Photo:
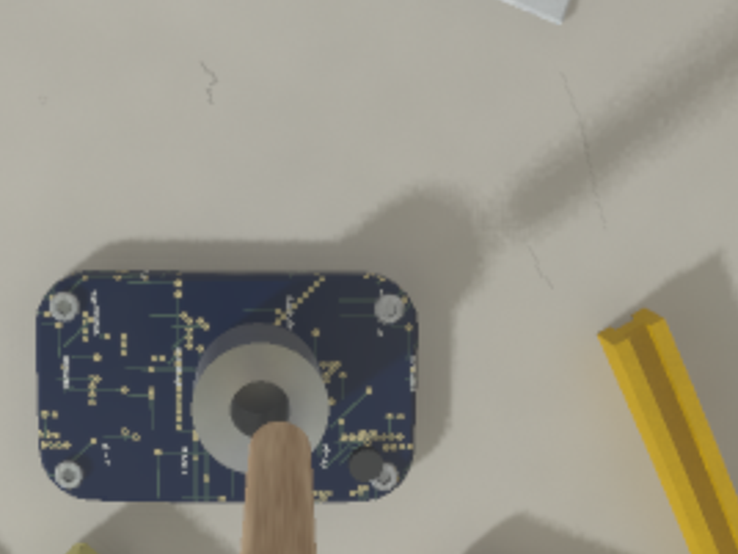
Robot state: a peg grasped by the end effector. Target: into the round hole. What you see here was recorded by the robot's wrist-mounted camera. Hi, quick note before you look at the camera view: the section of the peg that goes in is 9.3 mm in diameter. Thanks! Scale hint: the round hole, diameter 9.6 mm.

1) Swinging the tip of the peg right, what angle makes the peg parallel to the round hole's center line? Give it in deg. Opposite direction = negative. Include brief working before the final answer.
Tip at (279, 450)
30 mm back along its center line: (278, 536)
If it were straight, that would be at (289, 522)
The difference has a component of 12.3 px left
At about 7.96 px/mm, that's 12.3 / 7.96 = 1.5 mm
Its tail end leans asin(1.5 / 30) = 3° that way, so its tip points right
=> -3
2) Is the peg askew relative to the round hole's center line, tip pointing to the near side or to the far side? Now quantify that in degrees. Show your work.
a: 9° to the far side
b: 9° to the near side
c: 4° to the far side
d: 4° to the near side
Tip at (279, 450)
30 mm back along its center line: (278, 536)
If it were straight, that would be at (289, 522)
The difference has a component of 13.8 px to the far side
At about 7.29 px/mm, that's 13.8 / 7.29 = 1.9 mm
Its tail end leans asin(1.9 / 30) = 4° that way, so its tip points to the near side
=> d
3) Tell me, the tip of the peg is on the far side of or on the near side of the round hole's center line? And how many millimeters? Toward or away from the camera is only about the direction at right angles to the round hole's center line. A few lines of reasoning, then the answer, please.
Tip at (279, 450), round hole at (260, 410)
Gap along the axis ≈ 10.4 mm
Pushed straight in, it lands at (277, 430)
Its miss has a component of 22.0 px to the far side
Scale that way ≈ 6.0 px/mm
Offset = 22.0 / 6.0 = 3.7 mm
=> far side, 3.7 mm
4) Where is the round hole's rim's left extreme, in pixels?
(230, 413)
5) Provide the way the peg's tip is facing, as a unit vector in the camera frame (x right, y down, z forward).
[0.01, -0.15, 0.99]
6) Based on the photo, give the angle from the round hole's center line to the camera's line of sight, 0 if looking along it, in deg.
16°
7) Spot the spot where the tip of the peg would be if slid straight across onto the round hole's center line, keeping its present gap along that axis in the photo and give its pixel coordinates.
(261, 428)
